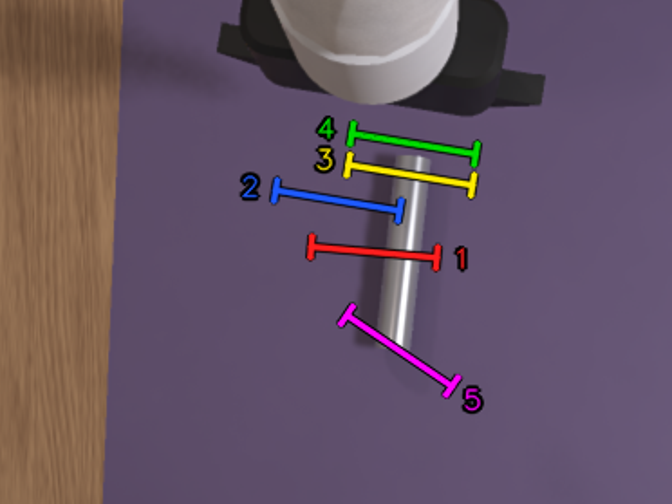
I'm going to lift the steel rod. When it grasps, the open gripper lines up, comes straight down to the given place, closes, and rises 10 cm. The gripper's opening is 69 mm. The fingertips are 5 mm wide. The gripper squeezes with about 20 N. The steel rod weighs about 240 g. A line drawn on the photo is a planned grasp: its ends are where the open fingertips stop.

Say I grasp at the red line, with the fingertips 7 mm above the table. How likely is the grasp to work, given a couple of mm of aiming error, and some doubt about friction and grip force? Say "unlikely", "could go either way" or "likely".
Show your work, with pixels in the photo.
Open fingertips: (311, 246) and (436, 257)
Way in: clear.
The fingers overlap it by 12 mm from their tips.
Width at the pads: 18 mm
Once gripped, the pads press on it head-on.
Weight: about 240 g
Center of mass: (402, 253), 1 mm horizontally from the middle of where it's gripped
The pads can hold that.
Answer: likely
